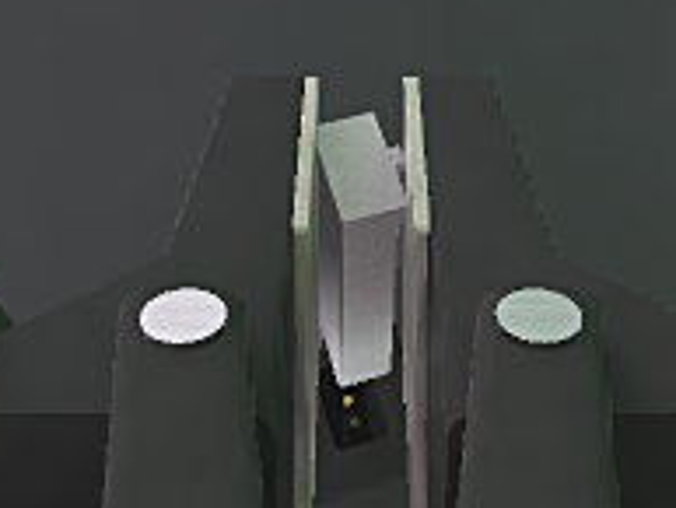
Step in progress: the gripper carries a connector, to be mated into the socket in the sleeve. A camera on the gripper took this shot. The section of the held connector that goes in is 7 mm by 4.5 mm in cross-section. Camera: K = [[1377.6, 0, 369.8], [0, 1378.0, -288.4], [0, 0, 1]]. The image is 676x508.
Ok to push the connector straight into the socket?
Yes. It's lined up and straight, so push it straight in.

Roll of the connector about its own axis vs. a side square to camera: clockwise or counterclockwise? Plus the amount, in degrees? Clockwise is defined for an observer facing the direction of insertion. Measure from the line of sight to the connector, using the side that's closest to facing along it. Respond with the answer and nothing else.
Counterclockwise, 19°

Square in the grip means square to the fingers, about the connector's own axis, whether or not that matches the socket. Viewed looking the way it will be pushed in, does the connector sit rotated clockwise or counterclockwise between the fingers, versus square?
counterclockwise

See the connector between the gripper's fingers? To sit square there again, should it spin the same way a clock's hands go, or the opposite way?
It should spin the same way as a clock's hands, by 17°.
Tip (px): (353, 342)
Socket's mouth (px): (351, 402)
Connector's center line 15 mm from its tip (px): (356, 238)
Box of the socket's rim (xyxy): [313, 355, 391, 452]
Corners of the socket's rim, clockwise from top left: (313, 371), (365, 355), (391, 435), (336, 452)
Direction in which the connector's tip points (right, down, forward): [-0.02, 0.81, 0.59]
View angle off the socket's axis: 27°
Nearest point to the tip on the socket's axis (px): (352, 343)
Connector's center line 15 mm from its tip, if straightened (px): (355, 239)
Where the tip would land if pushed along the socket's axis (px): (351, 402)
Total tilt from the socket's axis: 1°
